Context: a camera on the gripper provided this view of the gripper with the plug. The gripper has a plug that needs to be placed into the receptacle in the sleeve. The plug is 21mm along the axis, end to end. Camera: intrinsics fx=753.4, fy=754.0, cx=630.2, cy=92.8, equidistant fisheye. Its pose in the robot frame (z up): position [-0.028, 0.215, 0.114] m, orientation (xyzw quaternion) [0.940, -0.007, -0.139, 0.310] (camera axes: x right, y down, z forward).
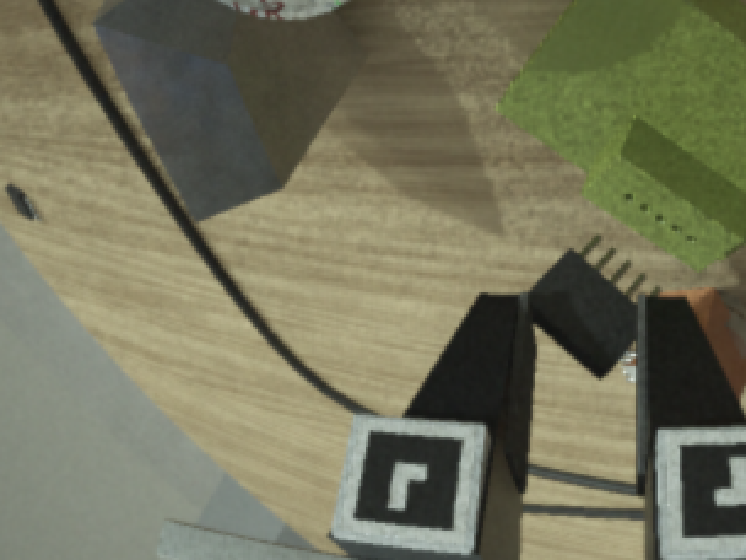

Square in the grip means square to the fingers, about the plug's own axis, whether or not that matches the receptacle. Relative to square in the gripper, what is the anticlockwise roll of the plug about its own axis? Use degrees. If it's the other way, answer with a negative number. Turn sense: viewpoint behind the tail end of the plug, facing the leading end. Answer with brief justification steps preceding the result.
Across its leading end, its midline runs from (596, 234) to (661, 291)
Square in the fingers, that would run from (592, 246) to (666, 279)
So it's rolled about 27° clockwise
So: -27

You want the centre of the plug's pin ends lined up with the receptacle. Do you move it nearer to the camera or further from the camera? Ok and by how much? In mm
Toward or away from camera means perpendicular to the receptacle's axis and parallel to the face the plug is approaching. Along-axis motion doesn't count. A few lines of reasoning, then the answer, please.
Leading end at (628, 263), receptacle at (660, 219)
Gap along the axis ≈ 7.5 mm
Pushed straight in, it lands at (639, 232)
Its miss has a component of 19.8 px further from the camera
Scale that way ≈ 3.64 px/mm
Offset = 19.8 / 3.64 = 5.4 mm
So: 5.4 mm nearer

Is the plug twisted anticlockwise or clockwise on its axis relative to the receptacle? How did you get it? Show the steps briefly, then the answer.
Across its leading end, its midline runs from (596, 234) to (661, 291)
Matched to the receptacle, that would run from (598, 232) to (658, 293)
So it's rolled about 8° anticlockwise
So: anticlockwise

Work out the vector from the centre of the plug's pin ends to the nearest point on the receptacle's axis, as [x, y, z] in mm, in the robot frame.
[4.4, 4.3, 0.0]

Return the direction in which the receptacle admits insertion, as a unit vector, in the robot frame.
[0.00, 0.00, -1.00]

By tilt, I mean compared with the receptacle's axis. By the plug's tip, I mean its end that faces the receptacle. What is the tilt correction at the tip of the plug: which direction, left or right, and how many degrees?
Left, 17°

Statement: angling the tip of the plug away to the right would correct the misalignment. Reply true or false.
false

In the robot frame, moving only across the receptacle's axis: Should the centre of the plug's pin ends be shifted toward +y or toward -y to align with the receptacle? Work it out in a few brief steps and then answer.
Move to the right ≈ 2.9 mm, along [0.95, -0.30, 0.00]
Move further from the camera ≈ -5.5 mm, along [-0.30, -0.95, 0.00]
y: 2.9 × -0.3 + -5.5 × -0.95 = 4.4 mm
So: +y

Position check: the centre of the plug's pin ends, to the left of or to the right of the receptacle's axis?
left

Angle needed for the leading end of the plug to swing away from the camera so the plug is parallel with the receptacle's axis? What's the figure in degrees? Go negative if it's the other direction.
0

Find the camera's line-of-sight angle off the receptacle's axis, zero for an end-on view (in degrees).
48
